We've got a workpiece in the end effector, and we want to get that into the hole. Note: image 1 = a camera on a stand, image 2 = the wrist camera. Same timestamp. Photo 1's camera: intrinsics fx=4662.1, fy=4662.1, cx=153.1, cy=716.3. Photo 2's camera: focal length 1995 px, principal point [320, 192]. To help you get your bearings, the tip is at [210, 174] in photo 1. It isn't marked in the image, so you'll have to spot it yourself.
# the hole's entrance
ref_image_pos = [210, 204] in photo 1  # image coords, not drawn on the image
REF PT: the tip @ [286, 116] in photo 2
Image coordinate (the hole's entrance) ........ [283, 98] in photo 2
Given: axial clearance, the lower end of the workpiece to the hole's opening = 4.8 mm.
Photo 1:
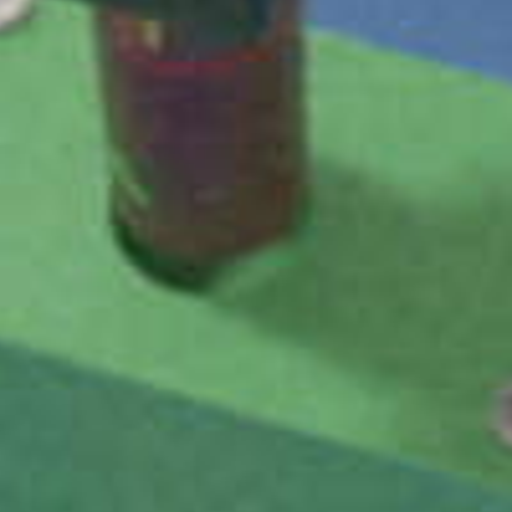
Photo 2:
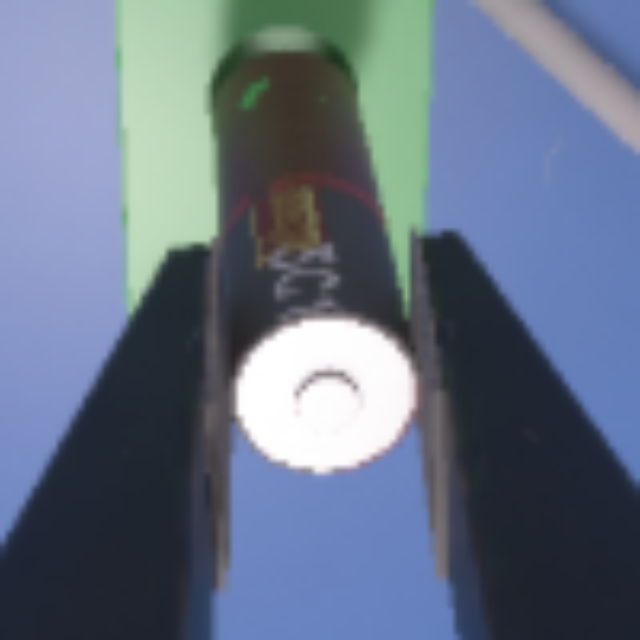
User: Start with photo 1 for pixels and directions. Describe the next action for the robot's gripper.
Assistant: It's lined up and straight, so push it straight in.
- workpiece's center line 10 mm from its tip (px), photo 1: [204, 105]
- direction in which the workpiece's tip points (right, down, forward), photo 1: [0.05, 0.36, 0.93]
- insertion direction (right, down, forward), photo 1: [0.05, 0.36, 0.93]
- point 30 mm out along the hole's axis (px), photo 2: [303, 241]
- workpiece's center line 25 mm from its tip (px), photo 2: [303, 238]
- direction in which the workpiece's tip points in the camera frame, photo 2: [-0.07, -0.44, 0.89]
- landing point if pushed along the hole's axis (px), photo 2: [283, 96]
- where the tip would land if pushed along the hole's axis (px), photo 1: [212, 205]
